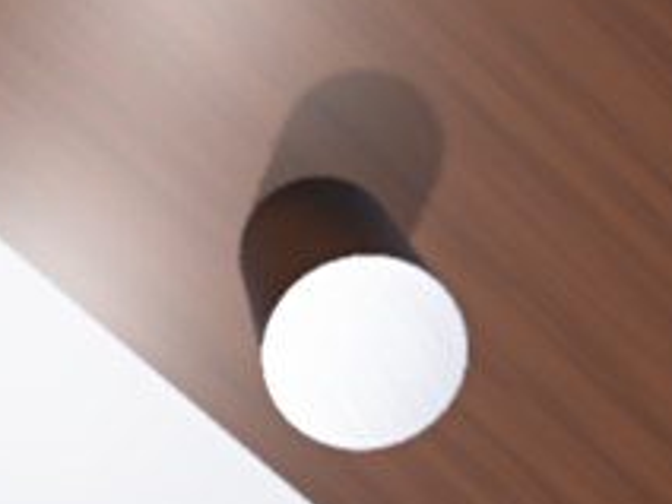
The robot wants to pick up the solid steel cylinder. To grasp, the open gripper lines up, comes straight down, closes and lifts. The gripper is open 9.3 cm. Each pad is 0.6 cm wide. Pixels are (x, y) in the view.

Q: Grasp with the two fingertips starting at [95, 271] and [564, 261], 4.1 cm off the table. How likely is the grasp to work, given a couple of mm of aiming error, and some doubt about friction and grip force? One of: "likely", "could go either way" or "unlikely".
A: could go either way
